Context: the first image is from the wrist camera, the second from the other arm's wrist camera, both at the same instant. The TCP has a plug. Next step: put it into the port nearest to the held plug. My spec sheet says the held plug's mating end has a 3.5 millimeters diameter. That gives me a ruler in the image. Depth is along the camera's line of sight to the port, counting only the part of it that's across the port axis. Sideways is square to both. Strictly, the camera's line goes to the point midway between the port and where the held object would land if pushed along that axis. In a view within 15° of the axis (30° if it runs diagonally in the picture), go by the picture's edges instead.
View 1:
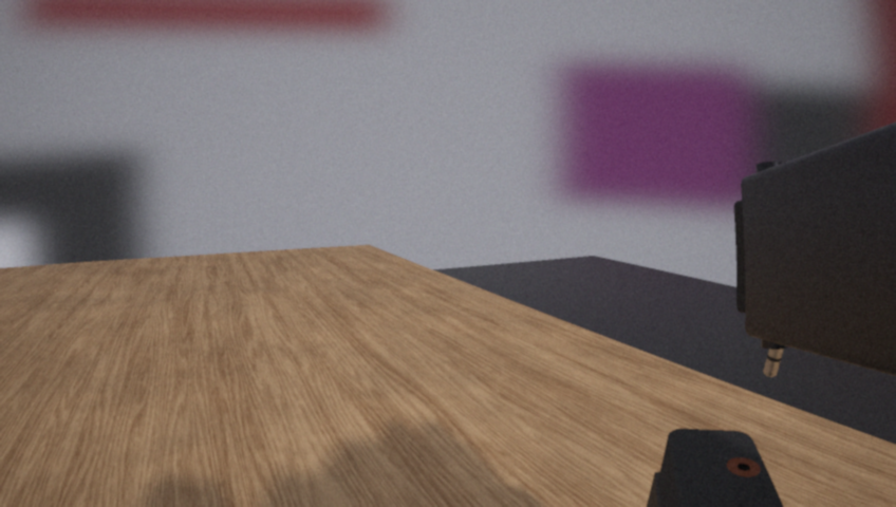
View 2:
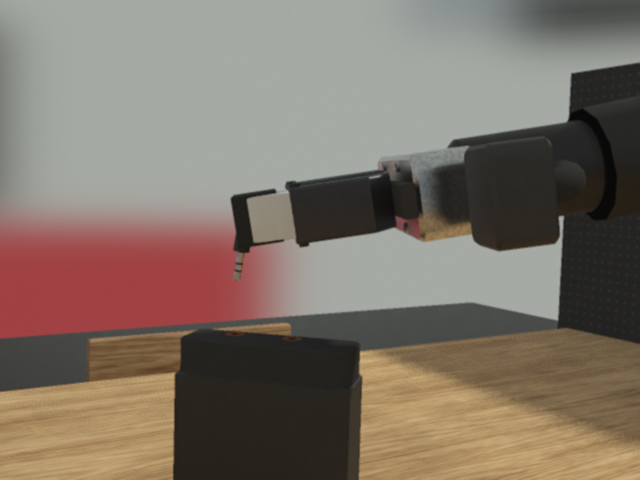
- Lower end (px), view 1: (769, 374)
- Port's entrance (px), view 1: (743, 467)
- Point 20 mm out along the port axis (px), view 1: (762, 396)
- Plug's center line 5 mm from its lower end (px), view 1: (774, 355)
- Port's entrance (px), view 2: (234, 333)
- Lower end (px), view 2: (236, 280)
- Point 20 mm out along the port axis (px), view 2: (235, 292)
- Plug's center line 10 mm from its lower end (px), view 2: (239, 259)
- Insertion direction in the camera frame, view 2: [-0.03, 1.00, 0.07]
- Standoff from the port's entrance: 25.8 mm
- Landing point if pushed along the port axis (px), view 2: (235, 333)
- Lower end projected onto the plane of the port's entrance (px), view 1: (745, 467)
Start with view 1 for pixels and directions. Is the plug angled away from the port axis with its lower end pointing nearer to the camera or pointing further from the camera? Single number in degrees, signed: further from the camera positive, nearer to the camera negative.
8
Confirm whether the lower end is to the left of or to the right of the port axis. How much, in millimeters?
Right, 0.5 mm
